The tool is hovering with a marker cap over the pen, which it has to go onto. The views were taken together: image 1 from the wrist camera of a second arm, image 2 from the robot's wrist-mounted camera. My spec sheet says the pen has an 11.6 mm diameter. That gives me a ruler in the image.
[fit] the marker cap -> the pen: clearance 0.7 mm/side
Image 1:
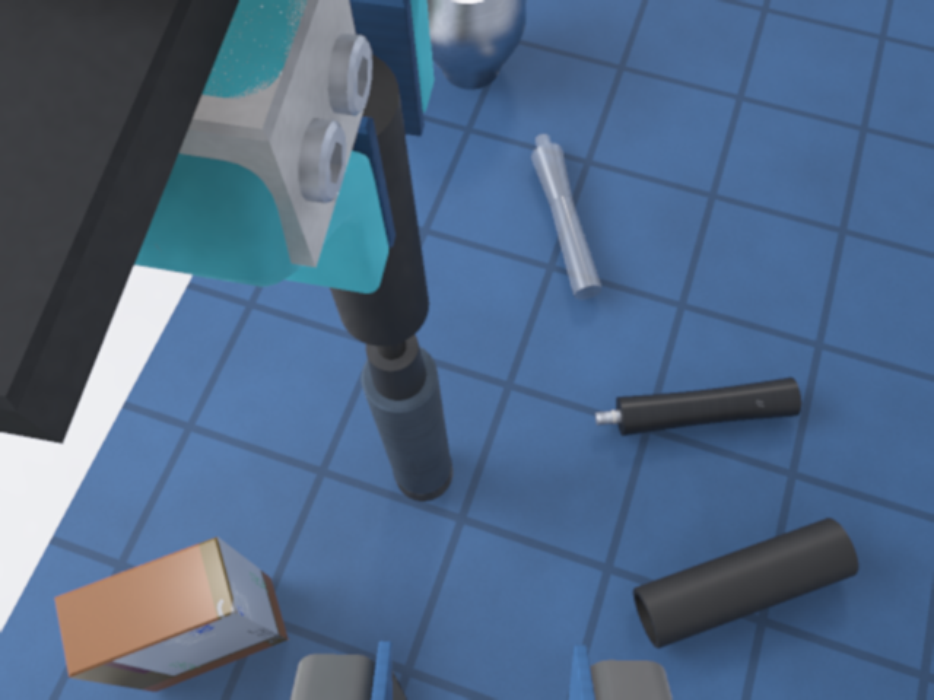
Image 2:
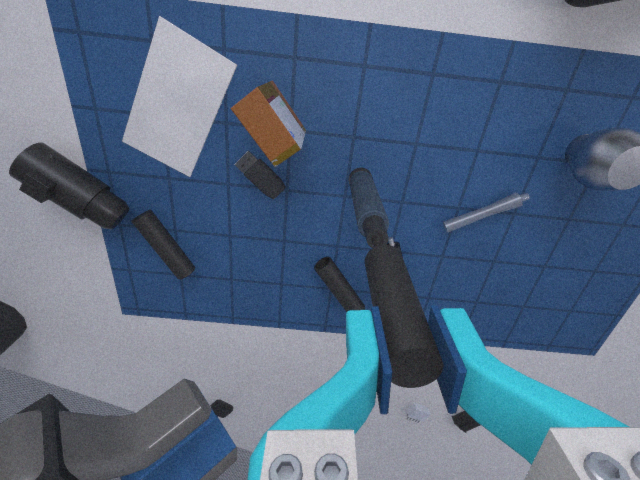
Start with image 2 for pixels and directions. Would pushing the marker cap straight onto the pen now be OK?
Yes. It's lined up and straight, so guide it straight on.
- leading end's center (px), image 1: [384, 305]
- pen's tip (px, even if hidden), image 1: [386, 324]
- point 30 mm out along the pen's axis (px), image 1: [365, 241]
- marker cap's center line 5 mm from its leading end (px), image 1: [381, 292]
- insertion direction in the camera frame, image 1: [0.02, 0.41, 0.91]
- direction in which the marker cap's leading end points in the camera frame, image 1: [0.02, 0.41, 0.91]
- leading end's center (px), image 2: [383, 260]
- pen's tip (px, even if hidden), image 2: [380, 250]
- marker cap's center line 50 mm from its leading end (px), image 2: [409, 351]
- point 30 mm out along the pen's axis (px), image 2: [392, 291]
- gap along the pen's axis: 8 mm
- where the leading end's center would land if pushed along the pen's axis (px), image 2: [380, 251]
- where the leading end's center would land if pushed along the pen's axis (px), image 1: [389, 324]

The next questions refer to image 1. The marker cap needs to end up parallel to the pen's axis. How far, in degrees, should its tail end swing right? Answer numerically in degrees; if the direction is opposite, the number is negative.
0
